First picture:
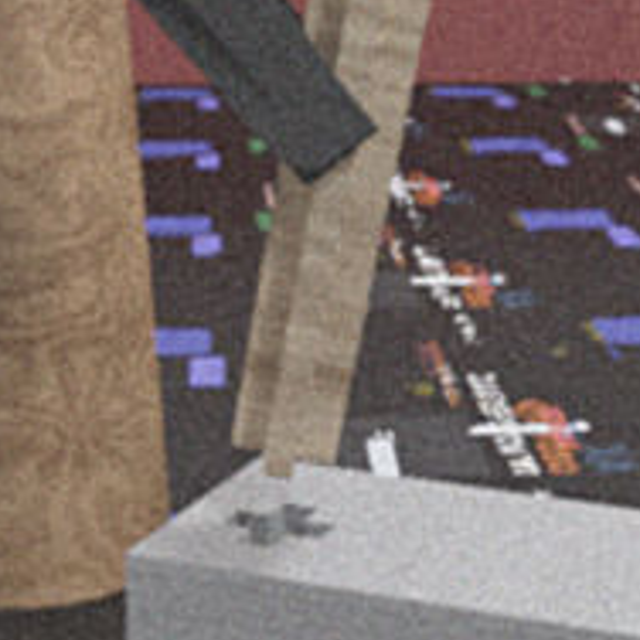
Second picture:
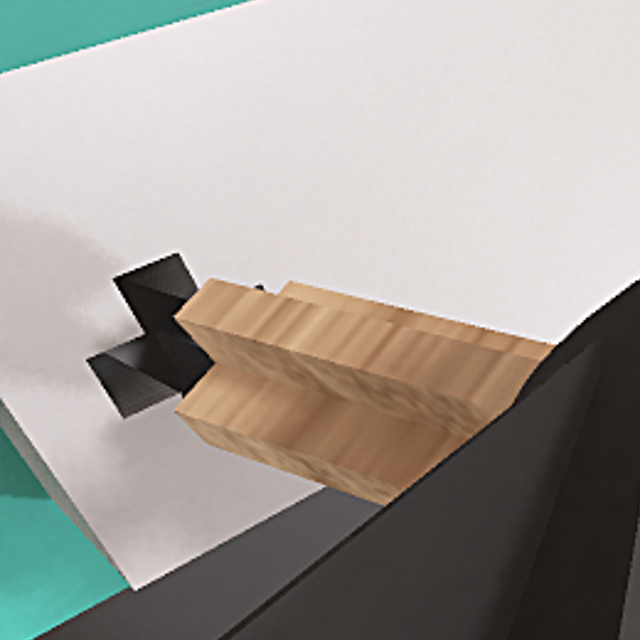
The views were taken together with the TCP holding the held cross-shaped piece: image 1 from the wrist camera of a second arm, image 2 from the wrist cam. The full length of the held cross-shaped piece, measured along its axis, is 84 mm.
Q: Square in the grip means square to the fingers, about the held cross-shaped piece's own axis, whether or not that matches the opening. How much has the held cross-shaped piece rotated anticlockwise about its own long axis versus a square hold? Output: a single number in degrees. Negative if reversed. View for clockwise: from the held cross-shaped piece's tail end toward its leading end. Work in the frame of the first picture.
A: 7
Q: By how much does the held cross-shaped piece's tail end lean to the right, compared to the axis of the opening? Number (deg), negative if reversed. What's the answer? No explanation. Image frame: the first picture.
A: 9
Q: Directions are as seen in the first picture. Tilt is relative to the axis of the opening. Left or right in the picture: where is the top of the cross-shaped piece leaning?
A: Right
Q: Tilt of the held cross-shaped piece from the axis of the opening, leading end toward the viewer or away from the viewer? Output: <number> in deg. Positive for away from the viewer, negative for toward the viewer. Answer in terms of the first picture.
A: 19
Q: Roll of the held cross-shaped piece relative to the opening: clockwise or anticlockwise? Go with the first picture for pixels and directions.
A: Anticlockwise
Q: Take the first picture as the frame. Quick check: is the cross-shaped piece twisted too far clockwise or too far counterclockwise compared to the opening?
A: counterclockwise
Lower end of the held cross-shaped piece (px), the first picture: (283, 450)
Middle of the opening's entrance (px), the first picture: (278, 524)
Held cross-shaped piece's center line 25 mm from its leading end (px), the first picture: (314, 287)
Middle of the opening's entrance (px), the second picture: (194, 349)
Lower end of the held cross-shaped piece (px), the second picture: (241, 358)
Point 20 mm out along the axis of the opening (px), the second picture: (283, 387)
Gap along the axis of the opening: 9.9 mm
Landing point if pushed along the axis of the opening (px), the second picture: (200, 342)
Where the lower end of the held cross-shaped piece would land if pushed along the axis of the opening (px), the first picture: (284, 524)
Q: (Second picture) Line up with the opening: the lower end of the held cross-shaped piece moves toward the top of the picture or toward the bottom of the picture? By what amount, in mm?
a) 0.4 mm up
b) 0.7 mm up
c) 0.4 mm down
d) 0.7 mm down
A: d
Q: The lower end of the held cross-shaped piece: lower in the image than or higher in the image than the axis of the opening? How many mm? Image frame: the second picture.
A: 0.7 mm higher
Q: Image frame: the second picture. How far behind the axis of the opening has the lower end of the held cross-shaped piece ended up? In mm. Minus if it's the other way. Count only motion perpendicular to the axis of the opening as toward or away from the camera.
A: 0.2
